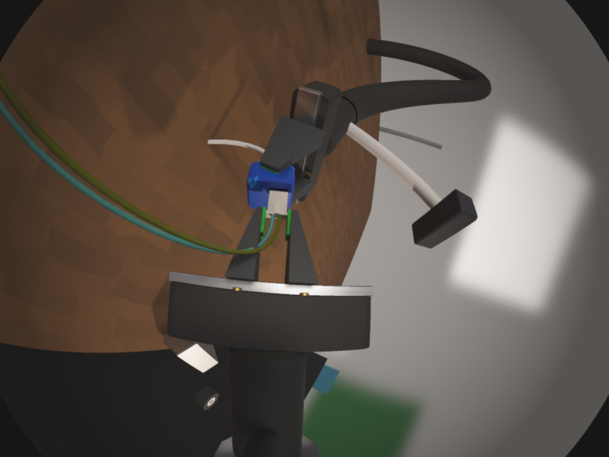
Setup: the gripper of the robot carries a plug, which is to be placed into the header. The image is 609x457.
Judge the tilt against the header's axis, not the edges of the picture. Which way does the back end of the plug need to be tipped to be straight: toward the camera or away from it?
The back end needs to be tipped toward the camera.
